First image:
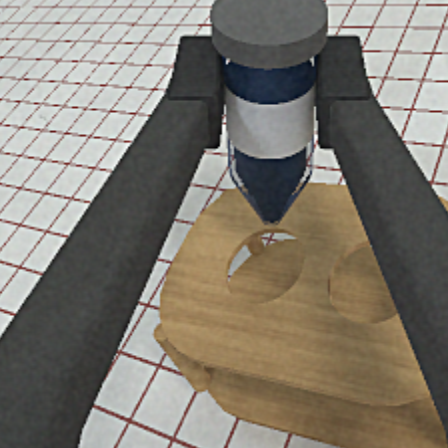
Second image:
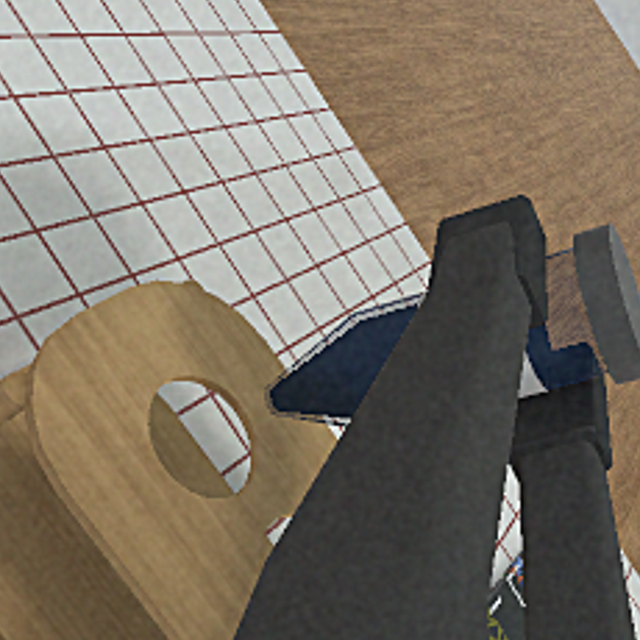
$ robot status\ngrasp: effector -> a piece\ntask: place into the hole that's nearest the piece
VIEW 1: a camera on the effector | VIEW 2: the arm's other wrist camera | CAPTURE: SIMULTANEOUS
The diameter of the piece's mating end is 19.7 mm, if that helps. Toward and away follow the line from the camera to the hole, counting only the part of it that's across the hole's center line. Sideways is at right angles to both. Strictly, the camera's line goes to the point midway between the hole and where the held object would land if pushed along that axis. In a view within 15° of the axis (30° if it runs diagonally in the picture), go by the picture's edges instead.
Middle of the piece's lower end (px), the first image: (271, 218)
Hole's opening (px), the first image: (264, 264)
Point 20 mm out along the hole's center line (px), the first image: (235, 212)
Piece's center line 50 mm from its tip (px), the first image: (269, 53)
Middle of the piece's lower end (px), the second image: (272, 400)
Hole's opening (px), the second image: (205, 435)
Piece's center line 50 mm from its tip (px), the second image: (565, 317)
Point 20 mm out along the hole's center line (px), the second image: (294, 377)
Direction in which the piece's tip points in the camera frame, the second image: [-0.94, 0.29, 0.18]
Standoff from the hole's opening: 8.0 mm
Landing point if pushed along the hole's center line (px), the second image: (239, 421)
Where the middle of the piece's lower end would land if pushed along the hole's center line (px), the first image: (281, 237)

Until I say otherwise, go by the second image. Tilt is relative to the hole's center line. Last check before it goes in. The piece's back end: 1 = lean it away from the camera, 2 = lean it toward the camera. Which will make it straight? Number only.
2

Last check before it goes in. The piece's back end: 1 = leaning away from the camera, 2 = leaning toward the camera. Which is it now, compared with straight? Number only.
1

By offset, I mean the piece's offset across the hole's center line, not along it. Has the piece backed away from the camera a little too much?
Yes

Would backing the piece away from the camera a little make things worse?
Yes

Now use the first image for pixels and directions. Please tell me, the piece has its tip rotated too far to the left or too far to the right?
Too far to the left.
